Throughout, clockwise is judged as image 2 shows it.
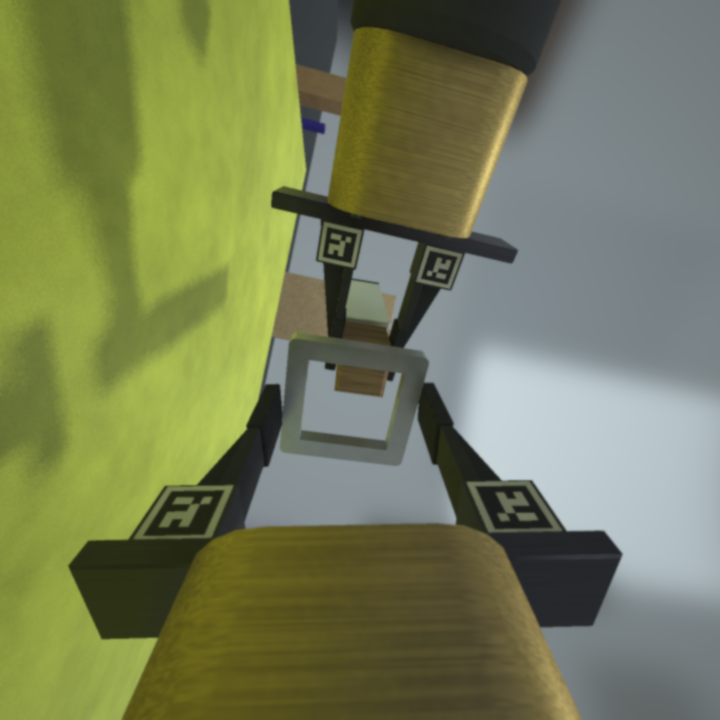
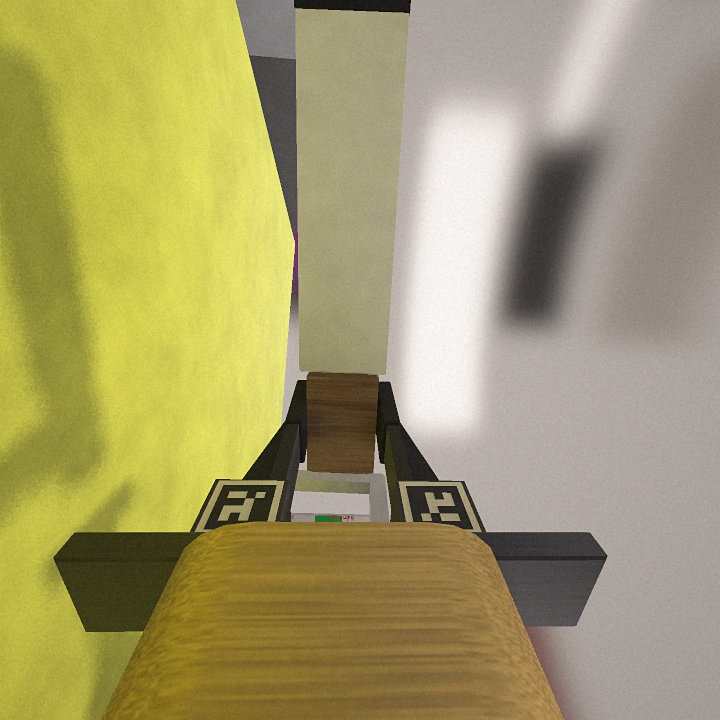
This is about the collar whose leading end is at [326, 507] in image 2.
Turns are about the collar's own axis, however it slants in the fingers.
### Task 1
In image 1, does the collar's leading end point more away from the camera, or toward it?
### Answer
Away
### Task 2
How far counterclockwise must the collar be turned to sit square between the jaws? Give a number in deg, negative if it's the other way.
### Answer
-9
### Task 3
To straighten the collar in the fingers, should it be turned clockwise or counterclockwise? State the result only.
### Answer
Clockwise
